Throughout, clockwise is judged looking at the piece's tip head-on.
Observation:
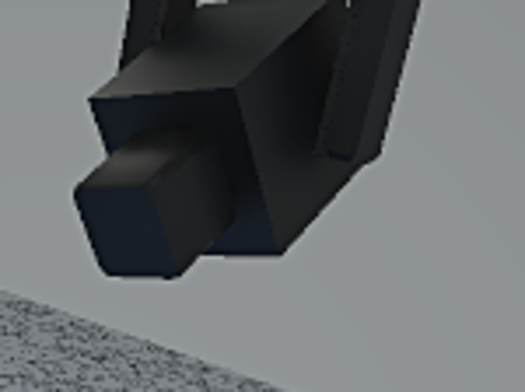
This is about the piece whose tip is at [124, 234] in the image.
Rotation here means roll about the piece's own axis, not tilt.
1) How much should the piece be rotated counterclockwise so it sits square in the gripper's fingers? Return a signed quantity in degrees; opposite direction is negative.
-15
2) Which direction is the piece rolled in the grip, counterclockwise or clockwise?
counterclockwise
